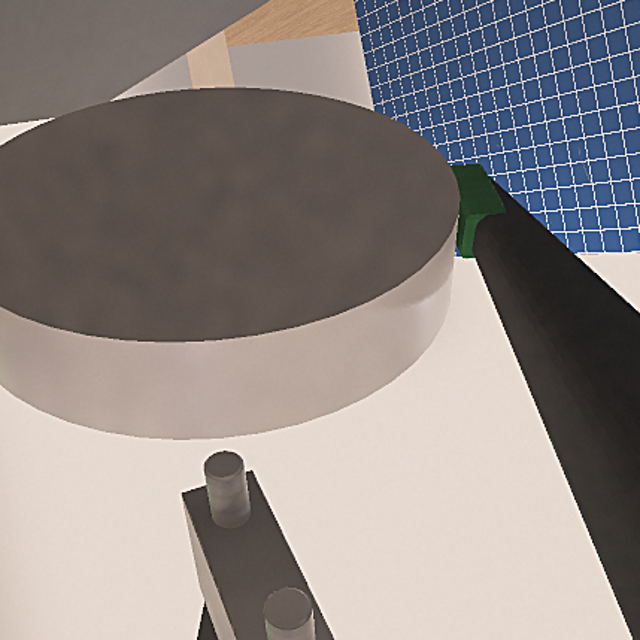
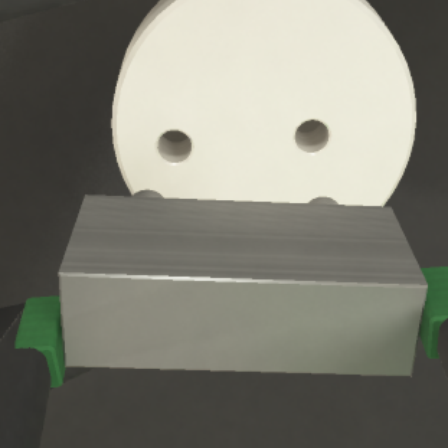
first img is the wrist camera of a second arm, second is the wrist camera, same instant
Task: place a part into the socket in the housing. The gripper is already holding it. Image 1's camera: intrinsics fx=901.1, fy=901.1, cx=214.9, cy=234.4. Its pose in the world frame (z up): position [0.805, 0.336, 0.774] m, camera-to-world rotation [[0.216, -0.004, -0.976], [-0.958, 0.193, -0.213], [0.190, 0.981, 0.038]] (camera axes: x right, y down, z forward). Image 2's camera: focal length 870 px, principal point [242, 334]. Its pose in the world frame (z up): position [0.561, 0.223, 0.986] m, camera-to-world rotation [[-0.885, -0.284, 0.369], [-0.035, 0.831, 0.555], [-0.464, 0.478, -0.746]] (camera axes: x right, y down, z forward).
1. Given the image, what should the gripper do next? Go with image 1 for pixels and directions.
Tilt the part's tail end 4° left, pivoting on its leading end. Turn it 7° counterclockwise, as seen from its tail end. Move the part 6 mm left and 3 mm away from the camera. Then push it straight in.

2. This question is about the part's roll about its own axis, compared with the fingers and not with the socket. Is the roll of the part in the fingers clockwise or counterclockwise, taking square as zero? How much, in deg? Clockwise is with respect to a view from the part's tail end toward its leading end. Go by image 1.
7° clockwise

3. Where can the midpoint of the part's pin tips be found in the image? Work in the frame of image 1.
[252, 528]

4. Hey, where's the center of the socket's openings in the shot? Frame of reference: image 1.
[201, 296]

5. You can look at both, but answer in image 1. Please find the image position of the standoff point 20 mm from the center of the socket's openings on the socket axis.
[208, 389]

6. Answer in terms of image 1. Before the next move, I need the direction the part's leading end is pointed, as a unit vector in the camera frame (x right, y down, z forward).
[-0.12, -0.84, -0.52]

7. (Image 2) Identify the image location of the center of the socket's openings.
[243, 142]

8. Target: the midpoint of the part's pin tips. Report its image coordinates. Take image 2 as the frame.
[235, 211]

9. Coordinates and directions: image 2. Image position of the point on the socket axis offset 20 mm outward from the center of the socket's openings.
[246, 172]

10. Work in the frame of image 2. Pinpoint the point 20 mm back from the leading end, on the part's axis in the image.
[237, 251]

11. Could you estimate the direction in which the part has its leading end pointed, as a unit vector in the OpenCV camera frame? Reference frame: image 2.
[-0.03, -0.50, 0.86]

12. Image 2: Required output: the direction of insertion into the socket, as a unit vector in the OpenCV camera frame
[-0.04, -0.56, 0.83]

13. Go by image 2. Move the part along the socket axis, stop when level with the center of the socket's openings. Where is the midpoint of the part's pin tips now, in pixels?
[228, 121]

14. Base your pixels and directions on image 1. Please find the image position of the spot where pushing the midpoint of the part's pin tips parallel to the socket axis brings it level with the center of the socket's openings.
[241, 302]
